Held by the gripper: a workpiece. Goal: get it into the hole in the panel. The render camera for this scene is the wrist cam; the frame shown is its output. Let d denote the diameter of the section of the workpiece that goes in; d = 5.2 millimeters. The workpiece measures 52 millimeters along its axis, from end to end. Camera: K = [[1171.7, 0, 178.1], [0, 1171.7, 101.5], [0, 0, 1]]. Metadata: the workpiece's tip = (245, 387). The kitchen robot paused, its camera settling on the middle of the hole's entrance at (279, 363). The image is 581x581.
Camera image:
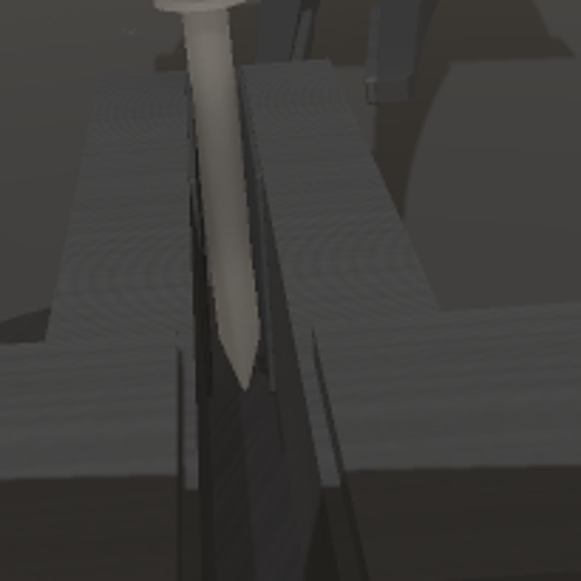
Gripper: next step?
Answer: Move the workpiece 4.7 mm to the right and 5.7 mm away from the viewer. Then push it straight in.
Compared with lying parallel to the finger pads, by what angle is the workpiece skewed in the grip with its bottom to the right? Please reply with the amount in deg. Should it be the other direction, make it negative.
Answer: 1.6
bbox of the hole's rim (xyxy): [254, 351, 304, 376]
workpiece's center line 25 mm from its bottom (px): (226, 209)
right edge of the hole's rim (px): (304, 362)
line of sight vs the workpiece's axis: 57.9°
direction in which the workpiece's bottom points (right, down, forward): [0.11, 0.94, 0.31]
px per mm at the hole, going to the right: 7.5
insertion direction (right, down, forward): [0.08, 0.95, 0.30]
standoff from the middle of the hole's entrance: 0.2 mm
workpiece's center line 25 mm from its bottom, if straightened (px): (232, 207)
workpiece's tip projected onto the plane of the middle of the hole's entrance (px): (245, 388)
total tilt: 2.0°
